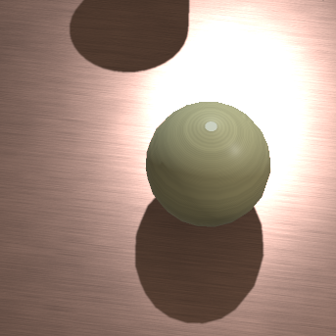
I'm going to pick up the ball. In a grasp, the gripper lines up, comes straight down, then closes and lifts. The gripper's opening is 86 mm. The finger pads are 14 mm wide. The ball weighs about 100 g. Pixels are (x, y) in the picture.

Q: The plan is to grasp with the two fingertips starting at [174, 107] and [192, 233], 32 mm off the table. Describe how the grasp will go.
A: It's held firmly, and lifts cleanly.
